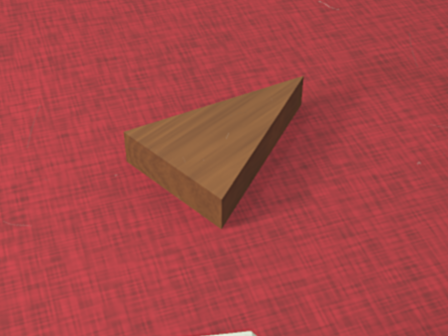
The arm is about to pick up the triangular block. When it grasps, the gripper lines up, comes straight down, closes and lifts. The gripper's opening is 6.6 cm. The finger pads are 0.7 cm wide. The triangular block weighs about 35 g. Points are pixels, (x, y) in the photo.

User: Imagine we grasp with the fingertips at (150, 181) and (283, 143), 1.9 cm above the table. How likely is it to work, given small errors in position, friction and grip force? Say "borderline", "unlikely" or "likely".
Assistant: borderline
